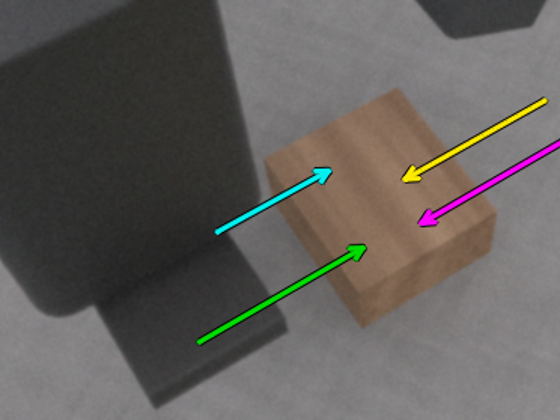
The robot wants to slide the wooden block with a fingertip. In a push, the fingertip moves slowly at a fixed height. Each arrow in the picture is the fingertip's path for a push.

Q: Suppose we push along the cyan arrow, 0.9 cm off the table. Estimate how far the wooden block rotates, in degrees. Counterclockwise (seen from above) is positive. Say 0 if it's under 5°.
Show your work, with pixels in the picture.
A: The push goes from [217, 231] to [328, 170].
In the picture, it goes mostly right.
The center of mass is at [379, 206].
The push's line passes above the center of mass.
Pushing right, above the center of mass, turns it clockwise.
Answer: -17
